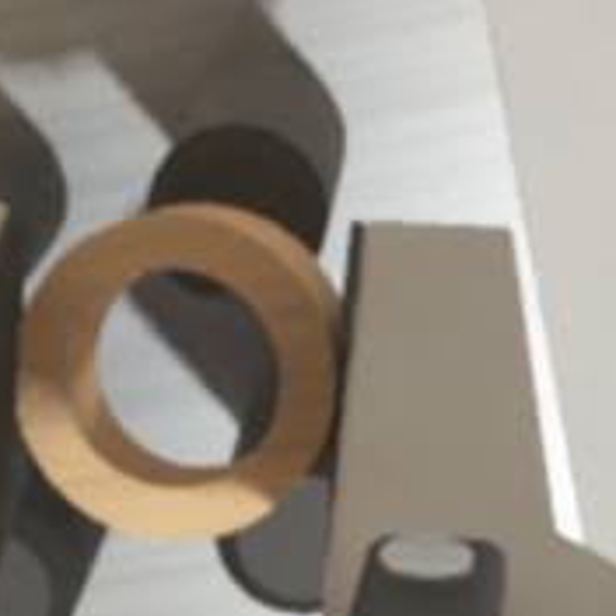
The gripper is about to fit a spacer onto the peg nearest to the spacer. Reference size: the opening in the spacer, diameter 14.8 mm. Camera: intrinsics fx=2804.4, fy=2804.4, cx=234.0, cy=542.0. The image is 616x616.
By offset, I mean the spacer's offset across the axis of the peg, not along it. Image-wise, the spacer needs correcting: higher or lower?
Higher
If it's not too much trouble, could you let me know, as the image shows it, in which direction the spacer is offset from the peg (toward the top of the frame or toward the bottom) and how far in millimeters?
Toward the bottom of the frame, 6.2 mm
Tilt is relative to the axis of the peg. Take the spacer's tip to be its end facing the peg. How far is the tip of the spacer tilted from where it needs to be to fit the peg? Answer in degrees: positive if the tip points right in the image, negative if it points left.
+6.7°
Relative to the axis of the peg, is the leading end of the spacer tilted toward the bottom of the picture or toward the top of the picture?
Down
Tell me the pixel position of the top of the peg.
[234, 220]
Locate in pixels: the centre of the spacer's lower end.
[200, 361]
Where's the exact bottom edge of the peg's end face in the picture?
[234, 286]
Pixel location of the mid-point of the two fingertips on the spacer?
[184, 353]
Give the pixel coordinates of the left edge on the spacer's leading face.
[48, 357]
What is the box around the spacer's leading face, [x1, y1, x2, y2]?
[49, 204, 355, 516]
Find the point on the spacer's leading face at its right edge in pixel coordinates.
[355, 366]
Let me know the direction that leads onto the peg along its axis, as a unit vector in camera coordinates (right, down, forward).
[0.08, -0.29, 0.95]
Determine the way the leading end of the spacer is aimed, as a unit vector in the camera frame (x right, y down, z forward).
[0.19, -0.18, 0.96]
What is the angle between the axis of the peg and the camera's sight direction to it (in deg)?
11.2 degrees
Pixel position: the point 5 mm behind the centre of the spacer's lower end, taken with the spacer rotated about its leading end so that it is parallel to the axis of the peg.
[194, 378]
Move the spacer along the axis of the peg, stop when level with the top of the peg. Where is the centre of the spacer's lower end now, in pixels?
[224, 299]
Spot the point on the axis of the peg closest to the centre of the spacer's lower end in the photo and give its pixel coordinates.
[212, 275]
